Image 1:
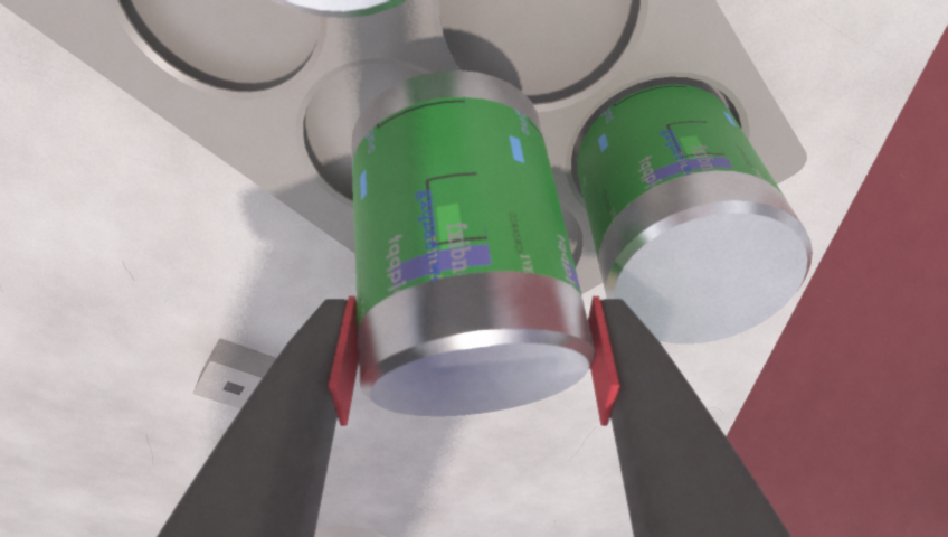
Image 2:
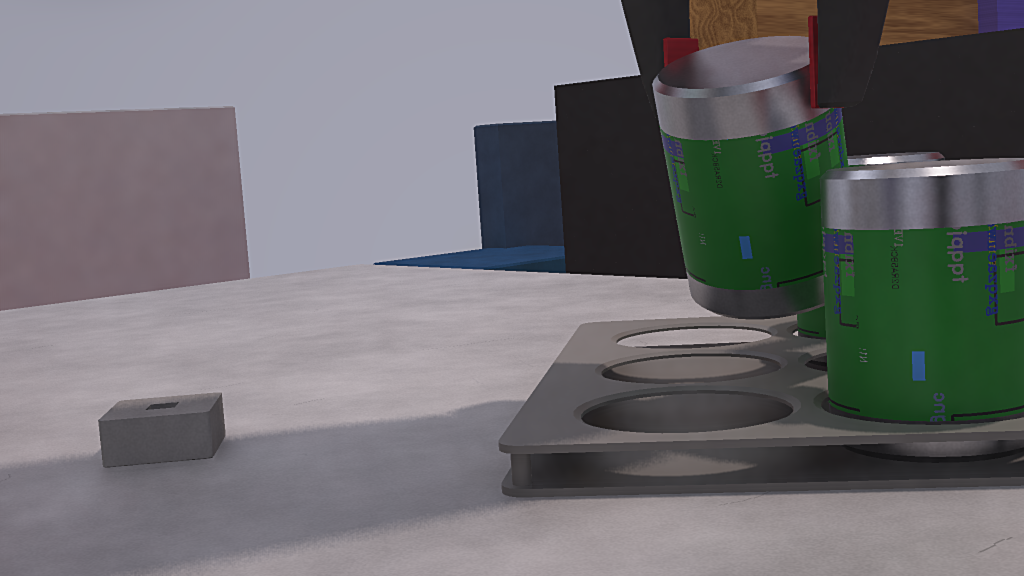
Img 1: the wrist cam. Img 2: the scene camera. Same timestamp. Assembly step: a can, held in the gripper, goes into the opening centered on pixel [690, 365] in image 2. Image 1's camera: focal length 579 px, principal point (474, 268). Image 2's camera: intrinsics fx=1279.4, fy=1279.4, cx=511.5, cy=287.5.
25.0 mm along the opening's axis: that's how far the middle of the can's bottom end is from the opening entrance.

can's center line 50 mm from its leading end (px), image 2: (751, 132)
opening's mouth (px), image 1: (388, 146)
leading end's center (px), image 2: (775, 283)

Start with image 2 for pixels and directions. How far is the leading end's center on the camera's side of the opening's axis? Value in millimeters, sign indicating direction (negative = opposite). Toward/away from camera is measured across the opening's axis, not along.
0.6

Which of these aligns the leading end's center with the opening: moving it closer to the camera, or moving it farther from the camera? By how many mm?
farther, 0.6 mm
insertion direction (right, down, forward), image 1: [0.00, -0.69, 0.72]

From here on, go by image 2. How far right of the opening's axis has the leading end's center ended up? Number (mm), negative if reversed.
27.7

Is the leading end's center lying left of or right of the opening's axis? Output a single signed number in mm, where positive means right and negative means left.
27.7

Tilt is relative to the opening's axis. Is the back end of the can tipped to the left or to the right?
left

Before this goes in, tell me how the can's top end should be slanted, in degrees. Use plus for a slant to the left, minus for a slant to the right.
-6°

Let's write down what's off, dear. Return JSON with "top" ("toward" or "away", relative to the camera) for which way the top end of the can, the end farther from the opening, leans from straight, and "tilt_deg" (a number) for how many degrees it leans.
{"top": "toward", "tilt_deg": 18}

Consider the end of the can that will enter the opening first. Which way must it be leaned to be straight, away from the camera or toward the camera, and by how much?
Toward the camera, 18°
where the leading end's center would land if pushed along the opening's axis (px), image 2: (778, 362)
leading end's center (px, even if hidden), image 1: (446, 138)
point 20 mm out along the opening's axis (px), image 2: (686, 303)
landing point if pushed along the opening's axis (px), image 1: (449, 96)
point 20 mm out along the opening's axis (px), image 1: (381, 181)
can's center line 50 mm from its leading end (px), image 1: (468, 296)

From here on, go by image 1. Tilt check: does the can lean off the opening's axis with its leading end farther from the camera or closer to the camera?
closer

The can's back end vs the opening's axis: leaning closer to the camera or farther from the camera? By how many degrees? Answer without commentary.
farther, 16 deg
